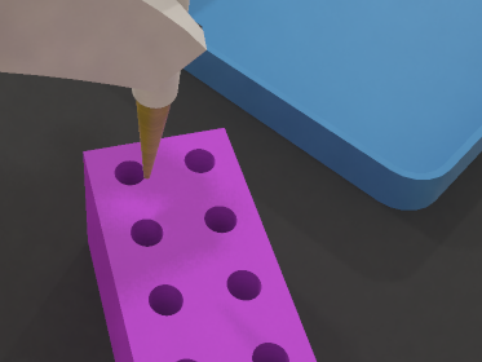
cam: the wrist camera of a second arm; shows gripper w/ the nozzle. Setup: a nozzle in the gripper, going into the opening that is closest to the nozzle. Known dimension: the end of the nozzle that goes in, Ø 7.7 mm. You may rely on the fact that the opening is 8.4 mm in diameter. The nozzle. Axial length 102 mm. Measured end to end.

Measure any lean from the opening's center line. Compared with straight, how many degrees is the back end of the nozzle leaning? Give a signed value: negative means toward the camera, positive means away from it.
-8°

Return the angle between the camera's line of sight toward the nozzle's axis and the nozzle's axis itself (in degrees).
29°

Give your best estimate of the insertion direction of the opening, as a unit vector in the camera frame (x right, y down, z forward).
[0.03, 0.66, 0.75]

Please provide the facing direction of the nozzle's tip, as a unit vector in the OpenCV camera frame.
[0.01, 0.55, 0.84]

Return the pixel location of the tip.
(146, 176)

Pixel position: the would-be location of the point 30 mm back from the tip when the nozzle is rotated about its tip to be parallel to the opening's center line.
(150, 89)

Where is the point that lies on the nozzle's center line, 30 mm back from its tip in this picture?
(153, 105)

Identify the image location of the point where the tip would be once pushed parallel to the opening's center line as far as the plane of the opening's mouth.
(144, 230)

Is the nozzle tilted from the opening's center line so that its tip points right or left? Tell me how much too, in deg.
left, 1°

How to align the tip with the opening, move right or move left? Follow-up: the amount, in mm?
right, 0.6 mm

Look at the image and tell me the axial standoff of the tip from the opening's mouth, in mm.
22.9 mm

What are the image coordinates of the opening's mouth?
(146, 232)
